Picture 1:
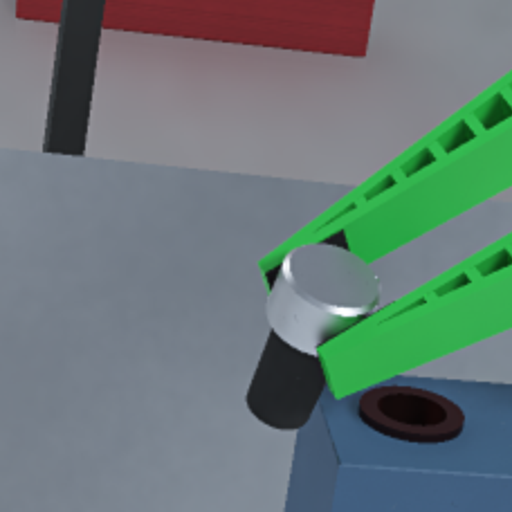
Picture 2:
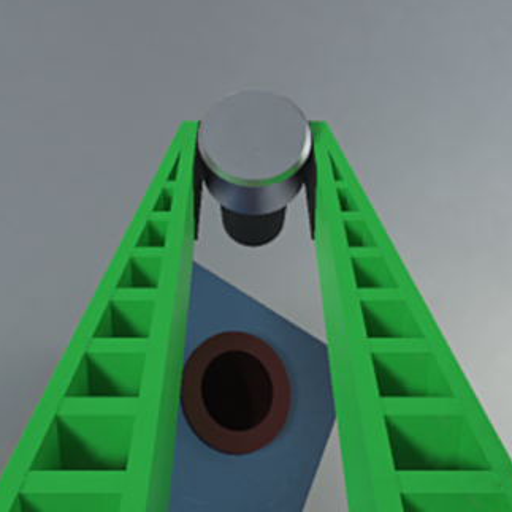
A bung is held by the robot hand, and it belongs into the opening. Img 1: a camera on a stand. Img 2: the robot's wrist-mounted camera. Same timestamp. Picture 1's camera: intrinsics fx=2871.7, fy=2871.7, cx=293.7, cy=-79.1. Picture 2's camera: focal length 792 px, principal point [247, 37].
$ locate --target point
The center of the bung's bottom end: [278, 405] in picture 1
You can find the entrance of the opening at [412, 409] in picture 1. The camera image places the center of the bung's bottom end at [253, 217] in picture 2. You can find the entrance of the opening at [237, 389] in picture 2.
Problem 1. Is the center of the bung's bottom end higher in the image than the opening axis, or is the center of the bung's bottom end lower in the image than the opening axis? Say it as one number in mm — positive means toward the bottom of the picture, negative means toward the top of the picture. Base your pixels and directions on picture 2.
-36.6
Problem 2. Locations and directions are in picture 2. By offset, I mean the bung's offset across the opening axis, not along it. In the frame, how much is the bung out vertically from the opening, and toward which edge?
36.6 mm, toward the top edge
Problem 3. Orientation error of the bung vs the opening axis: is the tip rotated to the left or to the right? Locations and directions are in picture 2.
right
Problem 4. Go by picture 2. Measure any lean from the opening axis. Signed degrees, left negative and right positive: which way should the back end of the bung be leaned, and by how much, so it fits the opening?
+19.1°
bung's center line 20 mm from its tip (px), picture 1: [306, 339]
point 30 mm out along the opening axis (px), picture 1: [433, 287]
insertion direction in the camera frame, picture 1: [-0.15, 0.95, 0.27]
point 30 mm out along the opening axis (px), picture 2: [290, 354]
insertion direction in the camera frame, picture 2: [-0.33, 0.56, 0.76]
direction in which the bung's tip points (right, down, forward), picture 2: [0.00, 0.60, 0.80]
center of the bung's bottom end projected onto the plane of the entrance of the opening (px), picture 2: [245, 225]
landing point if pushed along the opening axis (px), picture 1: [274, 428]
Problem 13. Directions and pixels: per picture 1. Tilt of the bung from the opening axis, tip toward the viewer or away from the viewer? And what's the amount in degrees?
15.6° away
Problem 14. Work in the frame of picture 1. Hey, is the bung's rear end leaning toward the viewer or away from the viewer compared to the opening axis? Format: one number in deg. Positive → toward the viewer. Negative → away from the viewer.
15.6
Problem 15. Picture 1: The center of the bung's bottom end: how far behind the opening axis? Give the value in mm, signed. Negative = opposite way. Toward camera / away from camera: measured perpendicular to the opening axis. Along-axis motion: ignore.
-21.8
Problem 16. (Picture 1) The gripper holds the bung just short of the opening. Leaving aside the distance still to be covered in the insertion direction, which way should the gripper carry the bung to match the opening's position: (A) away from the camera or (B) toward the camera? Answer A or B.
A
